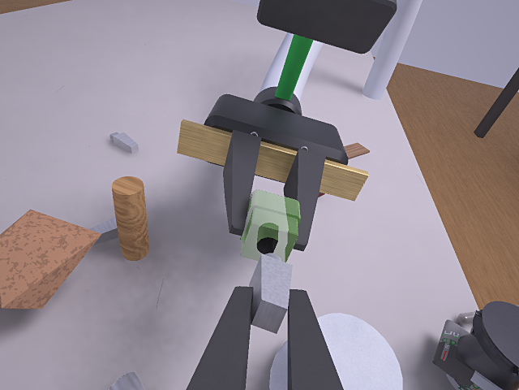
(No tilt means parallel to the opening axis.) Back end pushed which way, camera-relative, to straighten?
Away from the camera.

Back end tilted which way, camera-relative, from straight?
Toward the camera.

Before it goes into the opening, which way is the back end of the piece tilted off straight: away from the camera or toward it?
The back end is tilted 22° toward the camera.

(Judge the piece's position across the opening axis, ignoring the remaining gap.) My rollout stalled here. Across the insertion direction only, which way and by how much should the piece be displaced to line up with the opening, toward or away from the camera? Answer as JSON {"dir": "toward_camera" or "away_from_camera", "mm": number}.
{"dir": "toward_camera", "mm": 1.0}

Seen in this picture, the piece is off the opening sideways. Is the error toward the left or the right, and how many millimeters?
Toward the right, 1.4 mm

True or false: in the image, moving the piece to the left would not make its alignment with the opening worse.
True
